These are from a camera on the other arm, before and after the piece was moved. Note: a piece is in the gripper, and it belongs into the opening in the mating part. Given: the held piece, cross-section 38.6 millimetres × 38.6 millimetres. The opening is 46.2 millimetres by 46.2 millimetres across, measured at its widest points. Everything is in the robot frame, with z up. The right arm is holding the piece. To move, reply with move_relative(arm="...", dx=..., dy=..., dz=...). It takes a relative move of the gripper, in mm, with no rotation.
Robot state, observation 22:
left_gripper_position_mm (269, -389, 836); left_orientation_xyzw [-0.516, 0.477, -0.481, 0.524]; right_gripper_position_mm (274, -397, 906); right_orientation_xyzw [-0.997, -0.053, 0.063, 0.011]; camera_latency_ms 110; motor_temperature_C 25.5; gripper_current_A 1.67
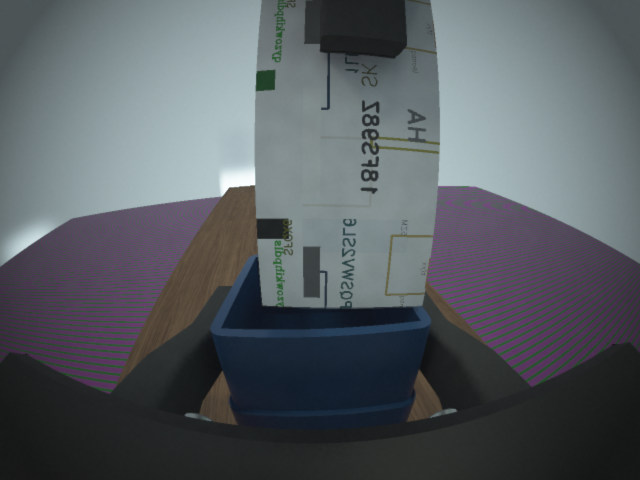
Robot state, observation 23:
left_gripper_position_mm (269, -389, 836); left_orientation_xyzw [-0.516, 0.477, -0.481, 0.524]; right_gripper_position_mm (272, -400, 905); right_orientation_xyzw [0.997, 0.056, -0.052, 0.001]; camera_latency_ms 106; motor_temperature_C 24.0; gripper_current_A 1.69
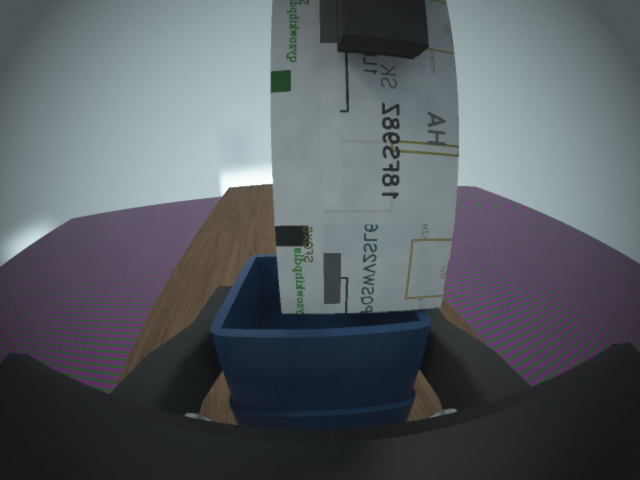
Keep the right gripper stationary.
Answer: move_relative(arm="right", dx=0, dy=0, dz=0)
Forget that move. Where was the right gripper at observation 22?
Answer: (274, -397, 906)
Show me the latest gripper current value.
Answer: 1.69 A
